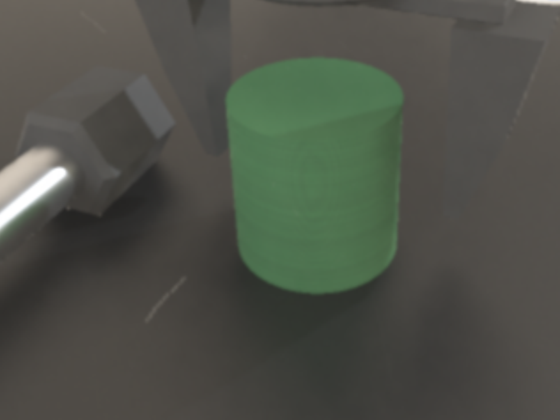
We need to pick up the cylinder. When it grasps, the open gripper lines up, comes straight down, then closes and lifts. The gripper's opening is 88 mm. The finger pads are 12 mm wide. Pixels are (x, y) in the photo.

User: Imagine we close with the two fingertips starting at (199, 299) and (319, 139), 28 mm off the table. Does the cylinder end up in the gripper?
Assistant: No.
